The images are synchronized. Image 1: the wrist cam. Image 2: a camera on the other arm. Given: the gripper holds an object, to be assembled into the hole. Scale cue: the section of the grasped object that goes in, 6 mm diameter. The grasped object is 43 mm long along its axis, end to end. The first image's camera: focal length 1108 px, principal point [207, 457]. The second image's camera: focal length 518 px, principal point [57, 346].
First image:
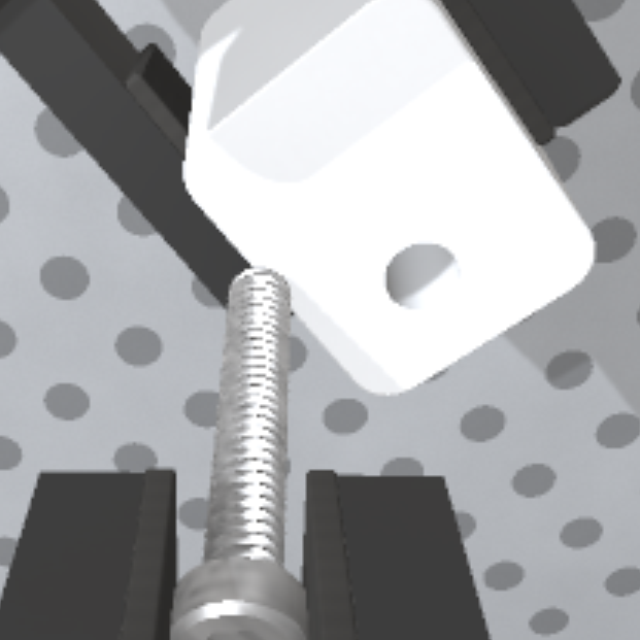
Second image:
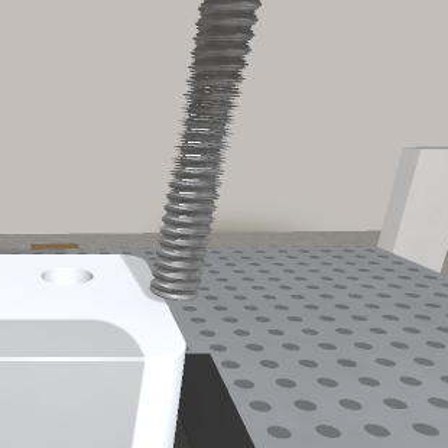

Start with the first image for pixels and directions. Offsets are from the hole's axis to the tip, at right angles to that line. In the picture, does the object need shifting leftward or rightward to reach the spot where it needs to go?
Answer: It needs shifting rightward.

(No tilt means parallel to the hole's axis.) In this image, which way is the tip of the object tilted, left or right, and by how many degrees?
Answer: Right, 3 degrees

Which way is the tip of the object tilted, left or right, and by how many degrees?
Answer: Right, 3 degrees

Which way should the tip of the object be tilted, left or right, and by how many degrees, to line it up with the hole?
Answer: Left, 3 degrees

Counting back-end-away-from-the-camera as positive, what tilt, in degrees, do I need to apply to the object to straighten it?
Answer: -5 degrees

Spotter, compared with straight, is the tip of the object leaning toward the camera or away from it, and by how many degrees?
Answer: Toward the camera, 5°

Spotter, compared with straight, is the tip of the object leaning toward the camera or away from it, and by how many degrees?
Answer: Toward the camera, 5°
